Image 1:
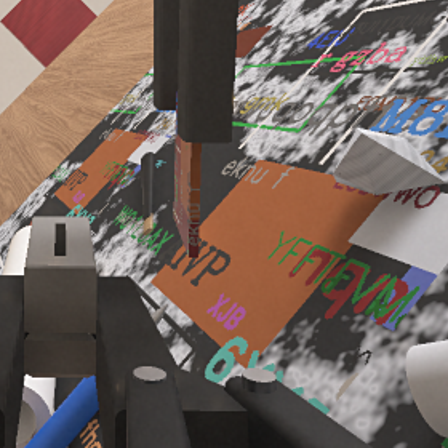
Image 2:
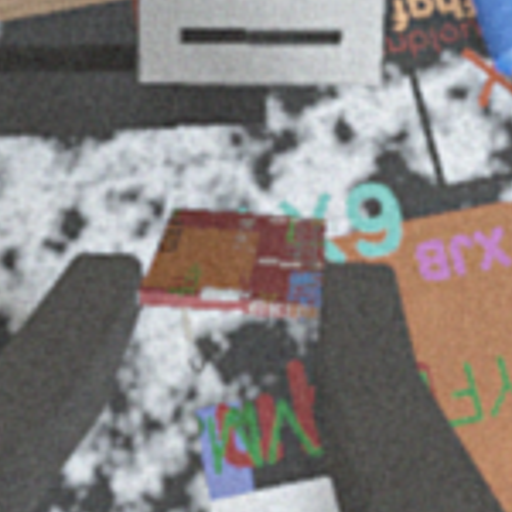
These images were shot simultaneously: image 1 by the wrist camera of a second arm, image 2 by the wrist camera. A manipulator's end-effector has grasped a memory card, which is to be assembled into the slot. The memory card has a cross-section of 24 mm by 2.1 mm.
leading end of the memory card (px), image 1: [185, 236]
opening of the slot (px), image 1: [60, 238]
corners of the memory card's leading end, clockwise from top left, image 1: [173, 218], [182, 218], [198, 258], [188, 258]
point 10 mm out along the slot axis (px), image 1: [60, 195]
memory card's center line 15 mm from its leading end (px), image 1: [186, 172]
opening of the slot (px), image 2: [260, 36]
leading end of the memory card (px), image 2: [250, 218]
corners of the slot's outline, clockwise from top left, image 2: [178, 27], [342, 29], [342, 46], [178, 44]
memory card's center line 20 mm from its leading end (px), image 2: [237, 269]
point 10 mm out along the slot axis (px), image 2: [260, 52]
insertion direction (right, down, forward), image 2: [-0.03, -0.26, 0.97]
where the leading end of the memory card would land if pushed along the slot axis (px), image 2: [250, 215]
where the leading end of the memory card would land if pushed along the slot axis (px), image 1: [185, 241]

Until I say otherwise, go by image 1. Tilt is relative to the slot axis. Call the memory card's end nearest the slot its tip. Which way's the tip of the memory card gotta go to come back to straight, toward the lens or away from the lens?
Toward

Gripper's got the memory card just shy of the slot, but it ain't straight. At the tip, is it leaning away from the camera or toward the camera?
Away

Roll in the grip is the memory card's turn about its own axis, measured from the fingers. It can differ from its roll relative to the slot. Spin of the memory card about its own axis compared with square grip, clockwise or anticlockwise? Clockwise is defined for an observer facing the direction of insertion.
clockwise

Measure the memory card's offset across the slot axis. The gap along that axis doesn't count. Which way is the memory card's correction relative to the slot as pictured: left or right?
Left

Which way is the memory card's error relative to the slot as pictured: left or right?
Right

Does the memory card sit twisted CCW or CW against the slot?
It sits twisted 3° CW.
